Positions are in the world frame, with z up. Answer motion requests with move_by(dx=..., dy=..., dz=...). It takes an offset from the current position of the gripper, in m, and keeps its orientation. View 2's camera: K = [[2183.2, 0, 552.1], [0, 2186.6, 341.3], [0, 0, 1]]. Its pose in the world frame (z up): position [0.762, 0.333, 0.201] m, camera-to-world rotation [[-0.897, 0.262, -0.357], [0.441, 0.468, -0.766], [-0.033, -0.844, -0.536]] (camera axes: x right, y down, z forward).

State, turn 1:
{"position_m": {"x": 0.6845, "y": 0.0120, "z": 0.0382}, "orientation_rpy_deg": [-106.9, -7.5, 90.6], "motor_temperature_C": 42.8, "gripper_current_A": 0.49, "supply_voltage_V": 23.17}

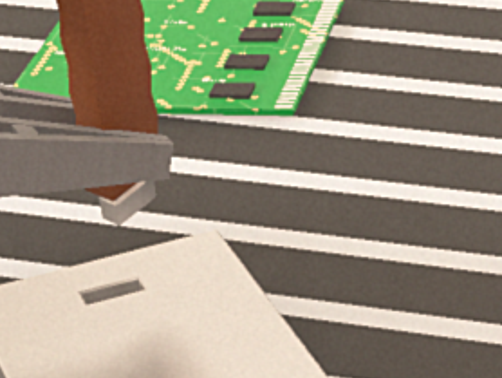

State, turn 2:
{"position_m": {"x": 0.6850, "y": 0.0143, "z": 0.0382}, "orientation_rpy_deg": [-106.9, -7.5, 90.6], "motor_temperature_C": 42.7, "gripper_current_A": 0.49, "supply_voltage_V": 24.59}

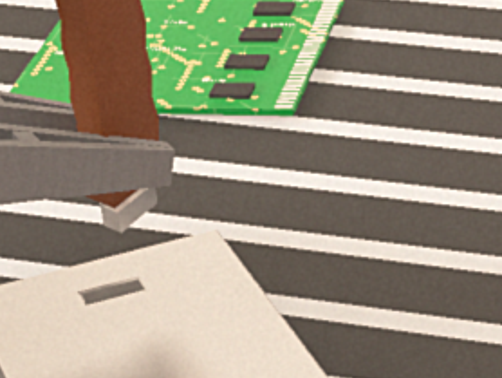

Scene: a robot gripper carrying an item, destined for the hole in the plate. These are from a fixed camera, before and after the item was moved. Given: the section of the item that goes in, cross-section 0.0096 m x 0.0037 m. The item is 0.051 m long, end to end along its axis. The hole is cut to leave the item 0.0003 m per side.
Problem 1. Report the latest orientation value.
[-106.9, -7.5, 90.6]
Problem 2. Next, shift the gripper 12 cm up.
move_by(dx=0.0000, dy=0.0000, dz=0.1200)
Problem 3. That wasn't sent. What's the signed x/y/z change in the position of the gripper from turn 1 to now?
{"x": 0.0005, "y": 0.0023, "z": 0.0000}
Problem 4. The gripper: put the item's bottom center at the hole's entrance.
move_by(dx=0.0047, dy=-0.0014, dz=-0.0141)
